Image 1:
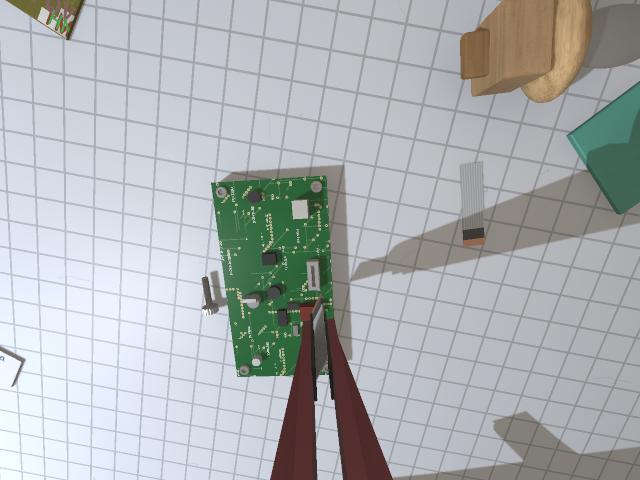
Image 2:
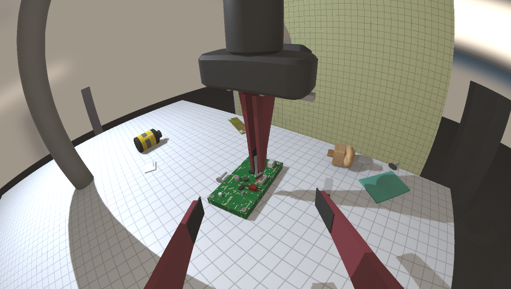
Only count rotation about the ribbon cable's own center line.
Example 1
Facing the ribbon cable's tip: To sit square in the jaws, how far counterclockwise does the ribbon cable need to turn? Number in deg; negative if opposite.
-27

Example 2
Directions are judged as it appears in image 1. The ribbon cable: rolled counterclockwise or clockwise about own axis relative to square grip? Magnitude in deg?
clockwise, 27°

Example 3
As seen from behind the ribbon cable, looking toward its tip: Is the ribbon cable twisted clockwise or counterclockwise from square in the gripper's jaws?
clockwise

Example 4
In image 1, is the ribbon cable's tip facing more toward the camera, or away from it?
away

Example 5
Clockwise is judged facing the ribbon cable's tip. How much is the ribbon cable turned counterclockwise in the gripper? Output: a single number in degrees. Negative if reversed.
27
